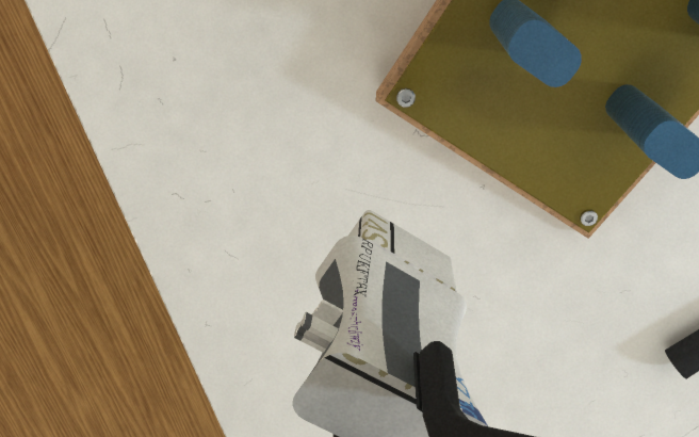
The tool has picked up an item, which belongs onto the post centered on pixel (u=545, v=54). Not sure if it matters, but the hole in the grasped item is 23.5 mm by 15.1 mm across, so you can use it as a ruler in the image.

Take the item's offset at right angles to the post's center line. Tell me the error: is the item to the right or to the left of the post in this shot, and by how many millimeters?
To the left, 56.8 millimeters

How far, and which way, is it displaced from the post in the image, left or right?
56.8 mm left

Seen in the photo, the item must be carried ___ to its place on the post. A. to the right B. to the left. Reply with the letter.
A

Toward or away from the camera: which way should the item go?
Toward the camera

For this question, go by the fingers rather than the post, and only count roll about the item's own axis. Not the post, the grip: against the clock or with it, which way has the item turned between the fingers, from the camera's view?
against

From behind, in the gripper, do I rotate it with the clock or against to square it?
with
